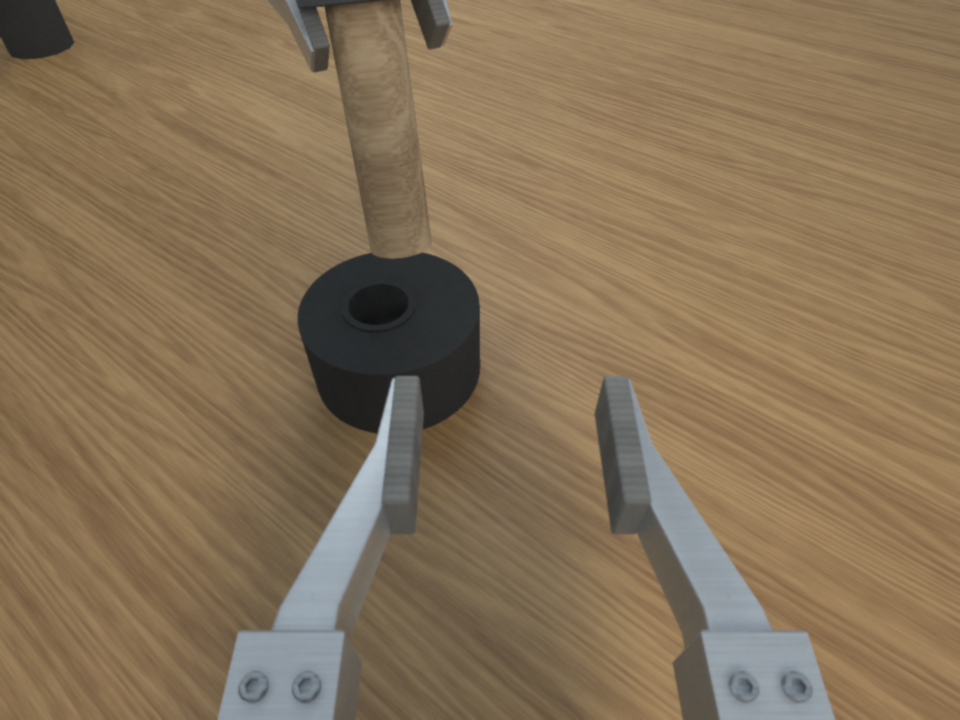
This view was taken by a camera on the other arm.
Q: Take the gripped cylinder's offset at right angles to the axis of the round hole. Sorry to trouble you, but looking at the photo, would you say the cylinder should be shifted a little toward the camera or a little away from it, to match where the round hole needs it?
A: toward

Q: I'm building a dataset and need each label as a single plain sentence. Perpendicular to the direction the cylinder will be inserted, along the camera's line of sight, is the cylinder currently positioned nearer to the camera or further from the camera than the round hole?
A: It is positioned further from the camera.

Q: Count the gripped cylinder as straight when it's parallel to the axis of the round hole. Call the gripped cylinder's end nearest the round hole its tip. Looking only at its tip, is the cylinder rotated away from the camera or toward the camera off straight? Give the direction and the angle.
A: Toward the camera, 16°

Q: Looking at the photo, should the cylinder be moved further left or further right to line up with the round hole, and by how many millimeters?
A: Further left, 12.7 mm
